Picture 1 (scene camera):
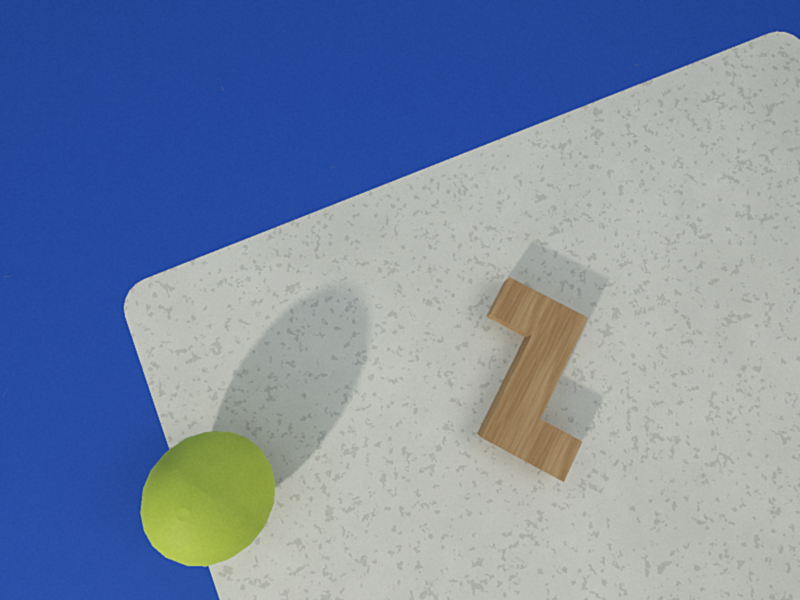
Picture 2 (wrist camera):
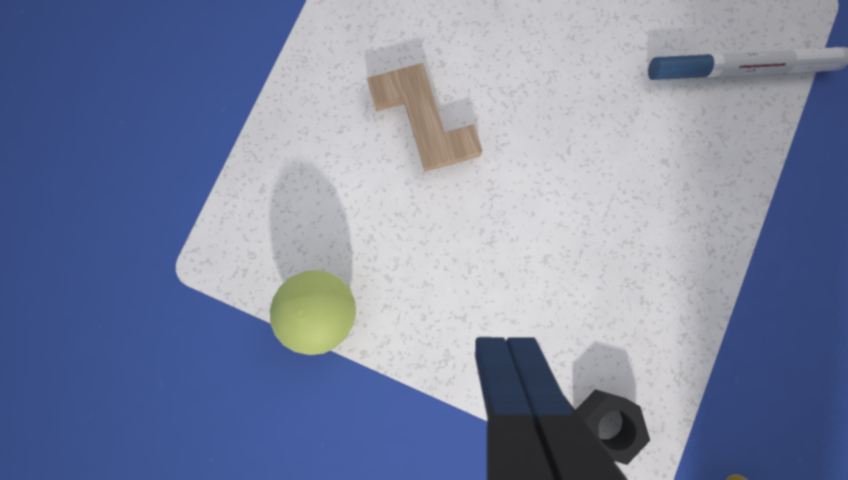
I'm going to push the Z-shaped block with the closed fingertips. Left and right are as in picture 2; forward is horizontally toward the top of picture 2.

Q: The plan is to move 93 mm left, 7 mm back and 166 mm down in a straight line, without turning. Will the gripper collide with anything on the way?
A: Yes
